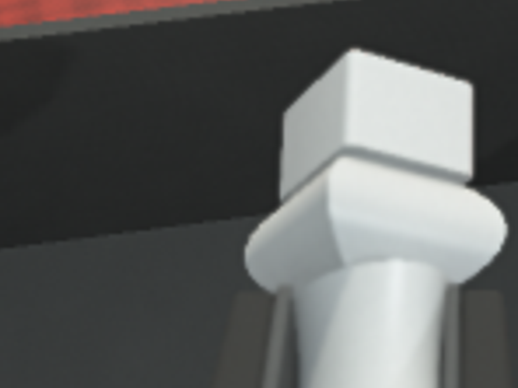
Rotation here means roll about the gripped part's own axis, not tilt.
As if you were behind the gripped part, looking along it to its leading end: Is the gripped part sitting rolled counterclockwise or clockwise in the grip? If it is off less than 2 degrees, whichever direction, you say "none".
Clockwise

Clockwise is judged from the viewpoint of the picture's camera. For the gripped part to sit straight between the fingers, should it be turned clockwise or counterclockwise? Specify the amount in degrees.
31 degrees counterclockwise

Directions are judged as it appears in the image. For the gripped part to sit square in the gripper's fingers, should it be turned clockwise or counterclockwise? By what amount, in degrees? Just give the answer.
31 degrees counterclockwise

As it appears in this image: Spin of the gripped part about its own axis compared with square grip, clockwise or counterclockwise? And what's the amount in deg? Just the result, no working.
31 degrees clockwise
